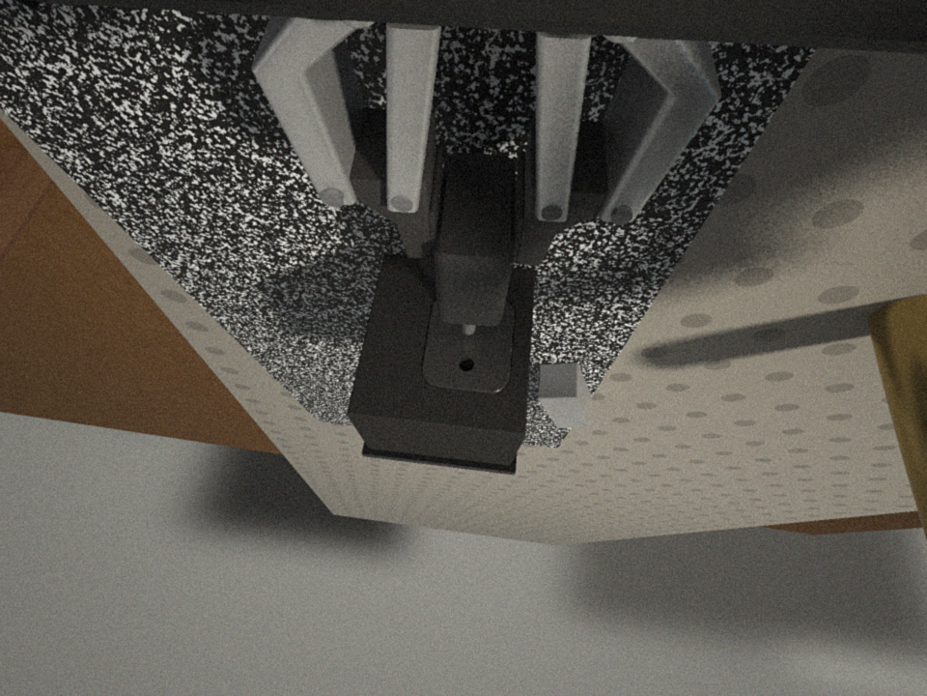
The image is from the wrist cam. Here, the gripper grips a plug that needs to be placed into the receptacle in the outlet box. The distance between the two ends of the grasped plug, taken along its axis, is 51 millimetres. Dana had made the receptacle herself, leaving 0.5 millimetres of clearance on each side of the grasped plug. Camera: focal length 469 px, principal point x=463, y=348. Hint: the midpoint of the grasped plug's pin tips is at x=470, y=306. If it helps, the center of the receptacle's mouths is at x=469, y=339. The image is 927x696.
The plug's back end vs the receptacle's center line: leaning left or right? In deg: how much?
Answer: right, 0.1 degrees

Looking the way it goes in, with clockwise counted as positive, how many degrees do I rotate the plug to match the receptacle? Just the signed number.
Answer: +3.1

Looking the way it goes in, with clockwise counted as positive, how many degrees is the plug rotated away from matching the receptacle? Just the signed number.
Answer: -3.1

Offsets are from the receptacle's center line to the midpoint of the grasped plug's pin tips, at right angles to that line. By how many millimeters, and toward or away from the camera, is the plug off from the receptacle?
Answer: 12 mm away from the camera.

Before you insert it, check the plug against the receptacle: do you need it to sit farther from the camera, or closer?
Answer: Closer

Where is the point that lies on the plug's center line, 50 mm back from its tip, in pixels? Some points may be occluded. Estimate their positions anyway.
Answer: x=477, y=203

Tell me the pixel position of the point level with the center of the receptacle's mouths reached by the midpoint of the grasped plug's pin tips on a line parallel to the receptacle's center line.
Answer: x=469, y=310

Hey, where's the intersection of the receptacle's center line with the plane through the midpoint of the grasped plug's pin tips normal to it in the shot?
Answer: x=469, y=335

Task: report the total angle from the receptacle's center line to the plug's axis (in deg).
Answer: 1.5 degrees
